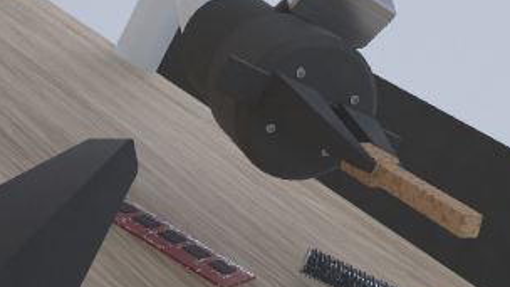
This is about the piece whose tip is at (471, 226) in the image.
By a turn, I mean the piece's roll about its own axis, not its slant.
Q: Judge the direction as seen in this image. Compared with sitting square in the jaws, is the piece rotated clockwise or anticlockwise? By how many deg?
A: 18° anticlockwise
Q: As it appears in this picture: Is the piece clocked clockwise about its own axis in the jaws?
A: no
